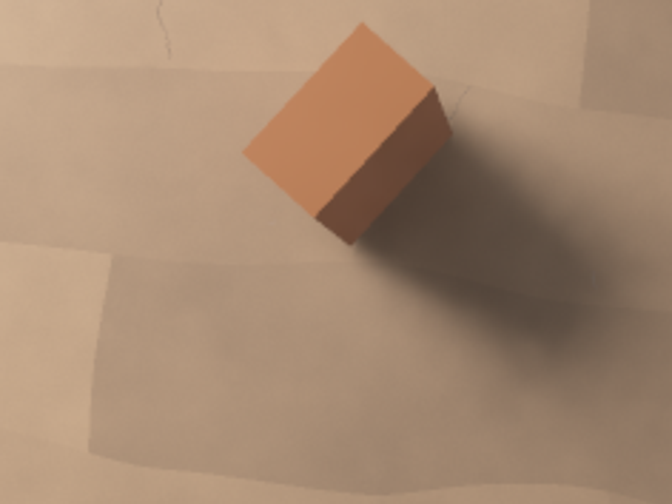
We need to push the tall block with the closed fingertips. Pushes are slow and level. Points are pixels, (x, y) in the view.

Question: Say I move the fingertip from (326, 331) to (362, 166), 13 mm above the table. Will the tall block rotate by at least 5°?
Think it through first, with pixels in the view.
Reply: In the view, it goes mostly up.
The center of mass is at (355, 142). Projected to the push's height, it's at (365, 155).
The push's line passes through the center of mass.
Pushing up, through the center of mass, slides it with almost no turn.
Answer: No
